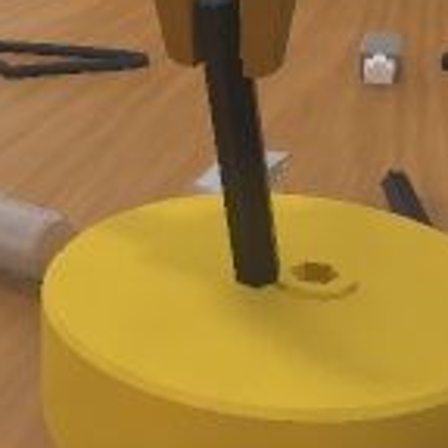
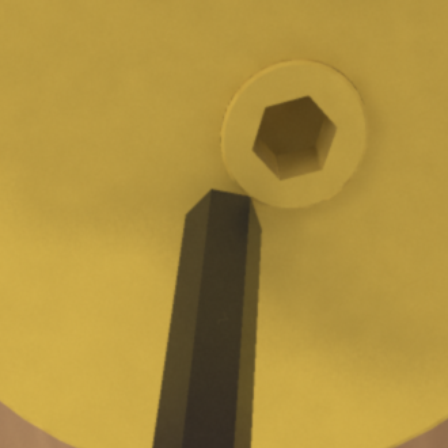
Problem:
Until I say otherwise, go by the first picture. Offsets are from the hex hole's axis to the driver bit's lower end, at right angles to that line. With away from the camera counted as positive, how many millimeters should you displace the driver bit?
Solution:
5 mm
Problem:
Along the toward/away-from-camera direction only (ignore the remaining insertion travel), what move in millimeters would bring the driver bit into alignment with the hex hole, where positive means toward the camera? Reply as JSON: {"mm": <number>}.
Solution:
{"mm": -5}
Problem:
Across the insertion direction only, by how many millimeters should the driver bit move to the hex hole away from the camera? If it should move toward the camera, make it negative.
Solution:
+5 mm
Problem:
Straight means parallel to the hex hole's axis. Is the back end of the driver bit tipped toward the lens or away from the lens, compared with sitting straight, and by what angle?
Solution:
Toward the lens, 12°
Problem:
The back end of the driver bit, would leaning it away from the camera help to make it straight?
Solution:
Yes
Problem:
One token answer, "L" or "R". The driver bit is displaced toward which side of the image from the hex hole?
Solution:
L
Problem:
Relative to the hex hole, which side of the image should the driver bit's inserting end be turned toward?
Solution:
Left
